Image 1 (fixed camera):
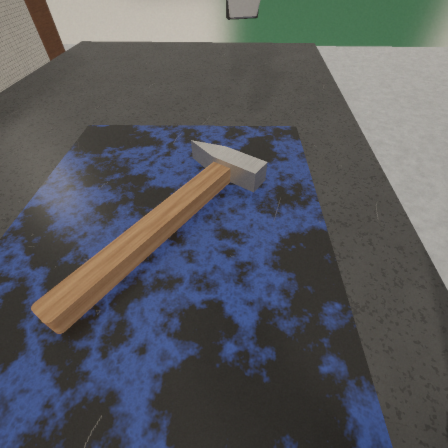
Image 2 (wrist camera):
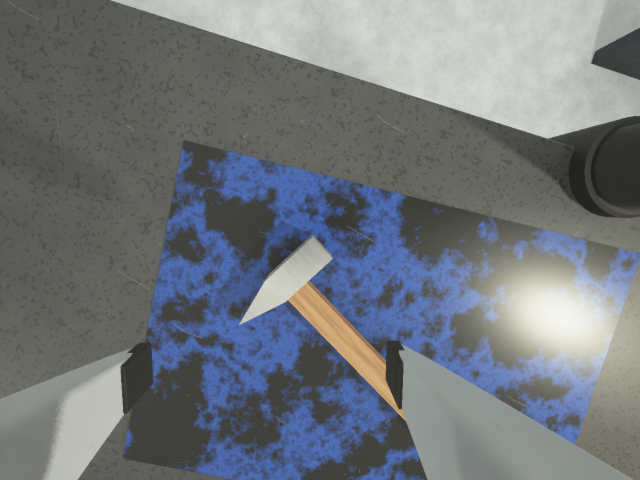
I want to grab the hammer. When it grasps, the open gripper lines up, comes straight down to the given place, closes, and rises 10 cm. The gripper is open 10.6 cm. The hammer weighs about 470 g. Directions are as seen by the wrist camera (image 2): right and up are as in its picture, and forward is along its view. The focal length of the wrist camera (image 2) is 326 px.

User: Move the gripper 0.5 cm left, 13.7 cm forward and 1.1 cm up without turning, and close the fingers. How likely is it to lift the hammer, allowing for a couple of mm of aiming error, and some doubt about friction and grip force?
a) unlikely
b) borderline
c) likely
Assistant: b
